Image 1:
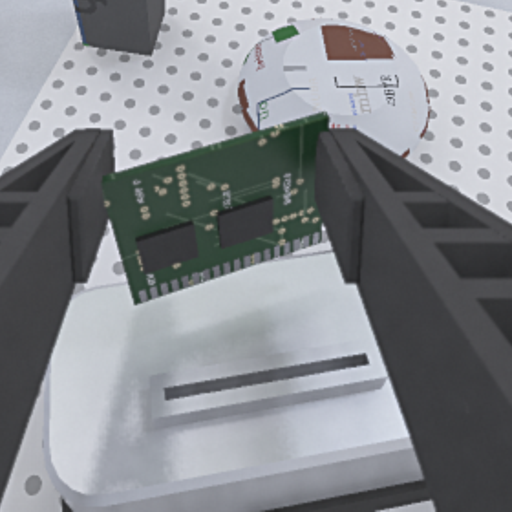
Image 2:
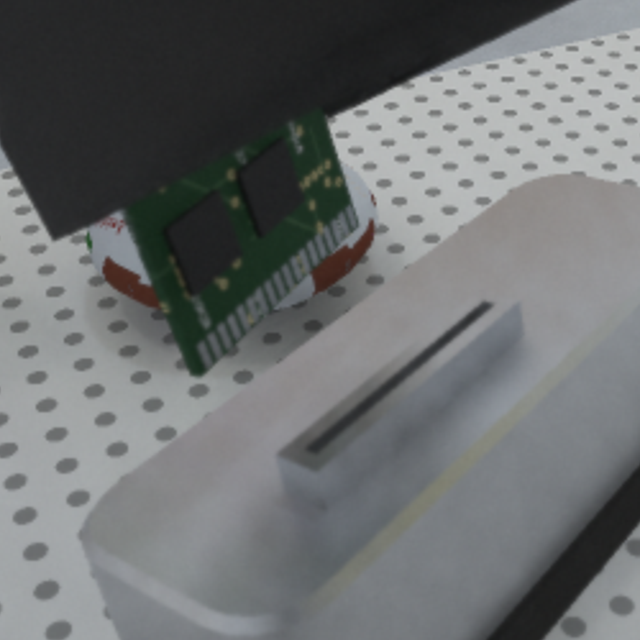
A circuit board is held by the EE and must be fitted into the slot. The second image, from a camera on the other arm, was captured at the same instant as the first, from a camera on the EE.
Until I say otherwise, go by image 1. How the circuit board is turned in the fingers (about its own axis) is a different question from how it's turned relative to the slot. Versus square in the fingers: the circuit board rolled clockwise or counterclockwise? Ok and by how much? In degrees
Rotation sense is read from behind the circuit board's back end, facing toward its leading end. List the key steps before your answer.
Across its leading end, its midline runs from [133, 302] to [319, 240]
Square in the fingers, that would run from [131, 273] to [328, 267]
So it's rolled about 19° counterclockwise
So: 19° counterclockwise
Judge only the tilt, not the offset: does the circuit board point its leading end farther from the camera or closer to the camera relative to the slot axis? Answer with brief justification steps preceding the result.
Leading end at [229, 270]
30 mm back along its center line: [218, 162]
If it were straight, that would be at [231, 174]
The difference has a component of 11.3 px farther from the camera
At about 5.2 px/mm, that's 11.3 / 5.2 = 2.2 mm
Its back end leans asin(2.2 / 30) = 4° that way, so its leading end points closer to the camera
So: Closer
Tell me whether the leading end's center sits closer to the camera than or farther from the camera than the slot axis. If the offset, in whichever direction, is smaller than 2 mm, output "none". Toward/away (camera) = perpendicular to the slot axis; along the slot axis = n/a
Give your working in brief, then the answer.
Image 1: leading end at [229, 270], slot at [267, 376]
Image 2: leading end at [282, 296], slot at [406, 371]
Let g be the gap along the axis, d the offset away from image 1's camera, and s the offset to the right in image 1
s ≈ -8.7 mm
In image 1 it looks 16.0 mm out along the axis: 0.34 g + 0.94 d + 0.1 s = 16.0
In image 2 it looks 13.0 mm out along the axis: 0.83 g + 0.5 d + 0.26 s = 13.0
Solving: g = 9.7 mm, d = 14.4 mm
So: Farther
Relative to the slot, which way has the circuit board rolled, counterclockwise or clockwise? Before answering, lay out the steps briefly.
Across its leading end, its midline runs from [133, 302] to [319, 240]
Matched to the slot, that would run from [131, 288] to [324, 252]
So it's rolled about 9° counterclockwise
So: Counterclockwise
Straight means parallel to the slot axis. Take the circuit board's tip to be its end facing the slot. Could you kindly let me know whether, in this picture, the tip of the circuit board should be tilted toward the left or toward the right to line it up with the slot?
The tip should be tilted toward the left.
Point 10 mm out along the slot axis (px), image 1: [271, 354]
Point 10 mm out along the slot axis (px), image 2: [395, 307]
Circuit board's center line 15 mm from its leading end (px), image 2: [246, 197]
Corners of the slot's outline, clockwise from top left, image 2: [303, 449], [483, 300], [495, 304], [315, 454]
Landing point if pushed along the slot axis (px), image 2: [297, 355]
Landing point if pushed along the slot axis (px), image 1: [228, 294]
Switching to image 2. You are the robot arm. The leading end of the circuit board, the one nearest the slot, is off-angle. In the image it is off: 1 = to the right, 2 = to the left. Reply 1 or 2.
1
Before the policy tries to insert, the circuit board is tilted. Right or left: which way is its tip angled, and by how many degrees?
Right, 6 degrees
